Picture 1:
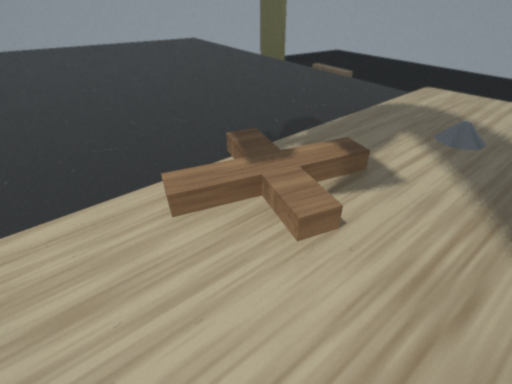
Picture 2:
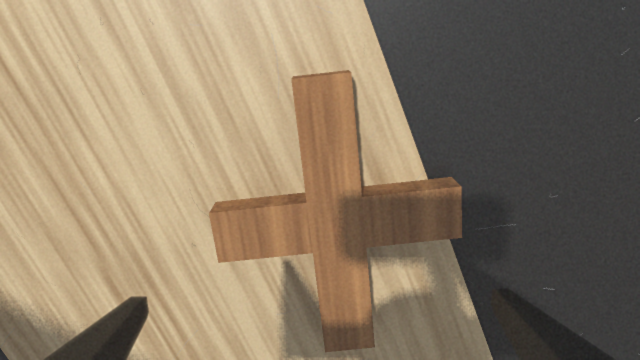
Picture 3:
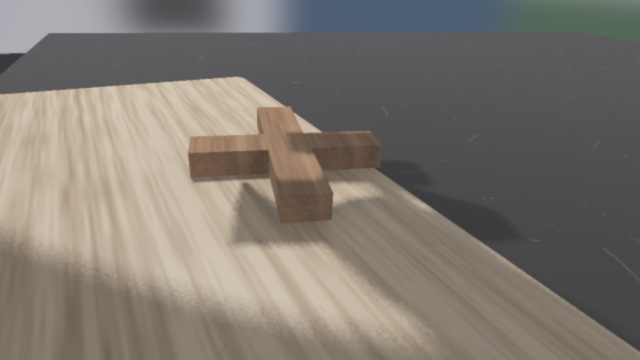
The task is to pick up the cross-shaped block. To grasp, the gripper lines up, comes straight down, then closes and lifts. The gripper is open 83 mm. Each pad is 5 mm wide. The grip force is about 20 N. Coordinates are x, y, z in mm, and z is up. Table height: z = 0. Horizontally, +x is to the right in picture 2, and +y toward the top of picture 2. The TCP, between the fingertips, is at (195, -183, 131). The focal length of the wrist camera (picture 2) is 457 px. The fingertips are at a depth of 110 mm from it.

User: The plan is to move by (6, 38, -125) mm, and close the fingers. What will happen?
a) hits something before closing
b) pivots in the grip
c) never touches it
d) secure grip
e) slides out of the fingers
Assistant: d

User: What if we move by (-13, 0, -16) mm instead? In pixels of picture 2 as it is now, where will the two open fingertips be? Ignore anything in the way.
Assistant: (118, 273) and (421, 267)

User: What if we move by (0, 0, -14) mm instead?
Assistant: (166, 275) and (472, 268)

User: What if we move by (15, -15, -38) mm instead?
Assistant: (239, 281) and (490, 276)

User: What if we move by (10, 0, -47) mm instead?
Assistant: (225, 227) and (470, 222)

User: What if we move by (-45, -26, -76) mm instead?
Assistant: (110, 258) and (309, 254)

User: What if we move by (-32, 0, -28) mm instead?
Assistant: (71, 252) and (349, 246)

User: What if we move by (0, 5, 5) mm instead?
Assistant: (139, 295) and (503, 287)

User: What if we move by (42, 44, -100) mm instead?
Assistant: (318, 80) and (514, 77)
